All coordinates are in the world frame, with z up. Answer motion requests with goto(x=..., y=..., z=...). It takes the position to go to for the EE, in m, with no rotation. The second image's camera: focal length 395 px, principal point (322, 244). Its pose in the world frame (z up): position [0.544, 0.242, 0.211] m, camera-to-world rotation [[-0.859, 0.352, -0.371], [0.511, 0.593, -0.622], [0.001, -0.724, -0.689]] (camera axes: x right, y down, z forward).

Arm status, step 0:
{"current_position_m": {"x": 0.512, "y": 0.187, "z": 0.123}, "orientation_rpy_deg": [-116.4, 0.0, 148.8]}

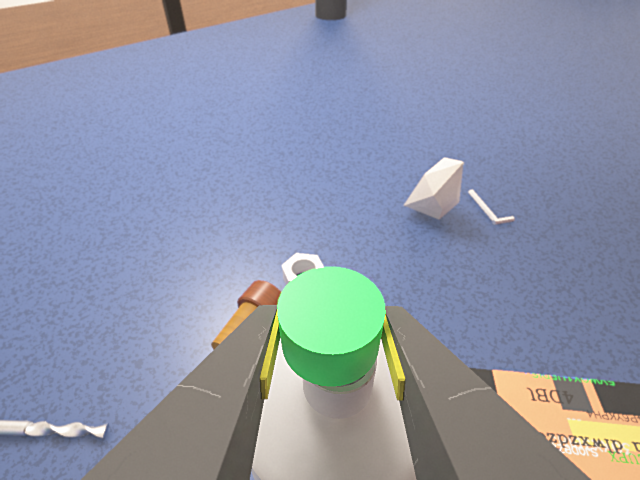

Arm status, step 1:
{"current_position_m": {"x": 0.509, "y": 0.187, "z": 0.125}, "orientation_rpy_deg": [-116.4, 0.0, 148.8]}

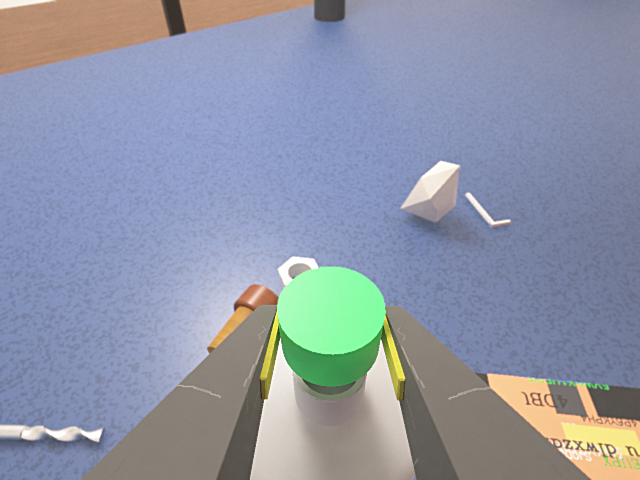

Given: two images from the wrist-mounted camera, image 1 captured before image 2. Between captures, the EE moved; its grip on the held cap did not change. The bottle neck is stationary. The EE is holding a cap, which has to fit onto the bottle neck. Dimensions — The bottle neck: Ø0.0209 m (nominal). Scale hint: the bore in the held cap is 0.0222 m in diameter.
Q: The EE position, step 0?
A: {"x": 0.512, "y": 0.187, "z": 0.123}
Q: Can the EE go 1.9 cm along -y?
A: goto(x=0.509, y=0.168, z=0.125)
